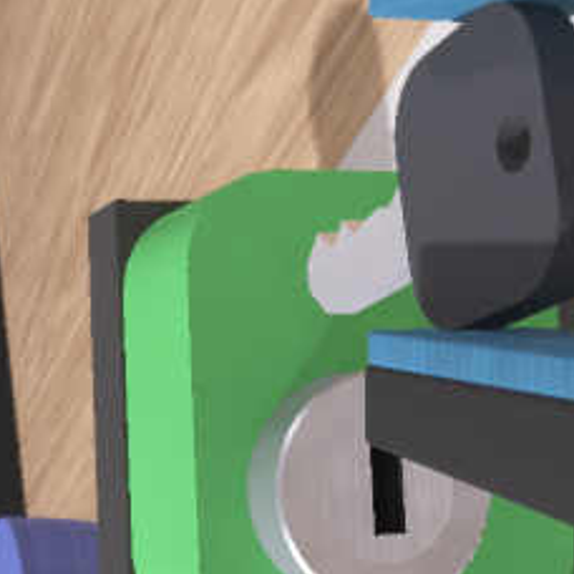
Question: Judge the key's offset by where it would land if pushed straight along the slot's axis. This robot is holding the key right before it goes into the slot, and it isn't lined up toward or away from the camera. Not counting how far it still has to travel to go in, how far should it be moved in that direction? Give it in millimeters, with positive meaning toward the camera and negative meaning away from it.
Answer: -8.8 mm

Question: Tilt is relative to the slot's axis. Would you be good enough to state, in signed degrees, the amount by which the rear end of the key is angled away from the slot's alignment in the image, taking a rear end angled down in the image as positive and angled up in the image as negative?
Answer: -7.9°

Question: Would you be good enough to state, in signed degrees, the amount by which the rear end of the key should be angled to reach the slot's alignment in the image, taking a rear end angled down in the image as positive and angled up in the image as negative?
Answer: +7.9°

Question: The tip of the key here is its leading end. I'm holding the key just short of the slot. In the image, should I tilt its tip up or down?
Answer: Up

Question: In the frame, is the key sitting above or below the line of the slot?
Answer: Above
